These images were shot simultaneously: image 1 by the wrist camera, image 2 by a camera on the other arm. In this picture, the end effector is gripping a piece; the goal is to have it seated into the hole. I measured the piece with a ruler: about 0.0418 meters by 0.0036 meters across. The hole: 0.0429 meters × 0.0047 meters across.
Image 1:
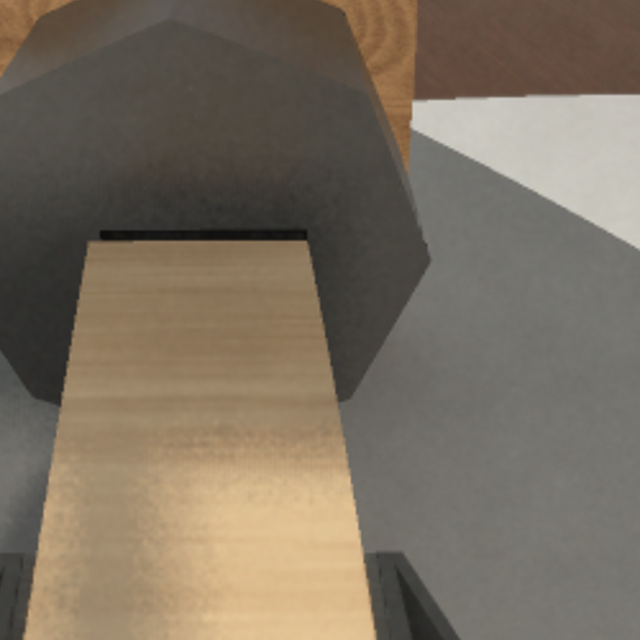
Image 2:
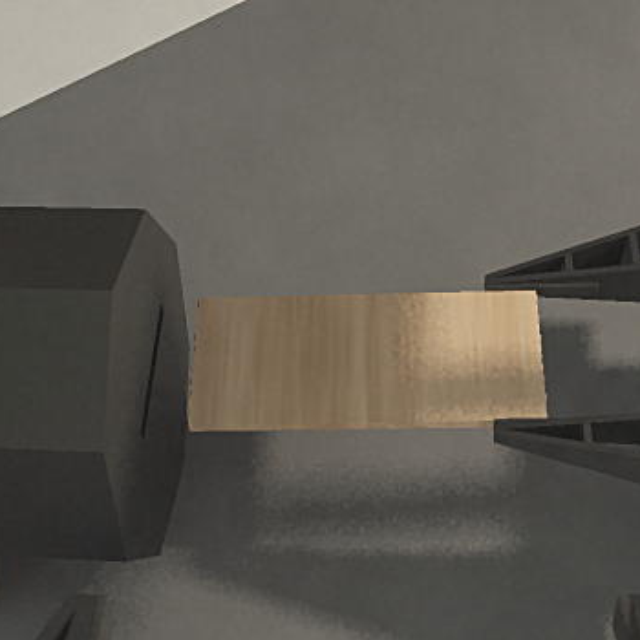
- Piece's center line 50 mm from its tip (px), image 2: (371, 359)
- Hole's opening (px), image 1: (203, 239)

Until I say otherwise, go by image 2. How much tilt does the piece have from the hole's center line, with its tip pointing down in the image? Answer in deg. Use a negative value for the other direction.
3
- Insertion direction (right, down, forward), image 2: [-1.00, -0.04, 0.09]

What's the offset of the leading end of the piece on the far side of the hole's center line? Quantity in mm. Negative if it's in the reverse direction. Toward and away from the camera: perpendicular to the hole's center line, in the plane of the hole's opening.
-4.9

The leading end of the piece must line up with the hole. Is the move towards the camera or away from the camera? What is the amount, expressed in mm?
Away, 4.9 mm
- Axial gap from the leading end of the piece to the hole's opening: 13.0 mm
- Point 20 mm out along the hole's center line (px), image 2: (221, 371)
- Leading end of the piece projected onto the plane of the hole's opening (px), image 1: (201, 216)
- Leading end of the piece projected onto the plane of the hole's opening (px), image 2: (148, 361)
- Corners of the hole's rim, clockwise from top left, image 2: (160, 302), (163, 310), (143, 440), (140, 432)
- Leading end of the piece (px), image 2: (194, 362)
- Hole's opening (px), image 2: (152, 369)
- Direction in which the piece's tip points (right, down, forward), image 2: [-1.00, 0.01, 0.07]
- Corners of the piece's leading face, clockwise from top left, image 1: (88, 241), (307, 239), (306, 256), (90, 257)

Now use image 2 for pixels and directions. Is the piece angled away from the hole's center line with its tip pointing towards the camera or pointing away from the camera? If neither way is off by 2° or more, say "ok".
ok

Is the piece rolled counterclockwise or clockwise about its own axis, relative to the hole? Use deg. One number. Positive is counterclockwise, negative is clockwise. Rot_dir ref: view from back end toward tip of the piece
-2

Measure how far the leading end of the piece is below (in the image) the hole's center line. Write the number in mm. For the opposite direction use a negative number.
-2.3

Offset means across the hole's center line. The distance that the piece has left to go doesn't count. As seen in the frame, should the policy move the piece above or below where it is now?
Below
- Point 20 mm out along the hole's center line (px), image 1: (199, 291)
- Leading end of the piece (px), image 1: (197, 248)

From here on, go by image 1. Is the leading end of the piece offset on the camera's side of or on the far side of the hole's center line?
Camera's side

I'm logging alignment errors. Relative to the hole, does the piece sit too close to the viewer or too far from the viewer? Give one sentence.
It sits too close to the viewer.
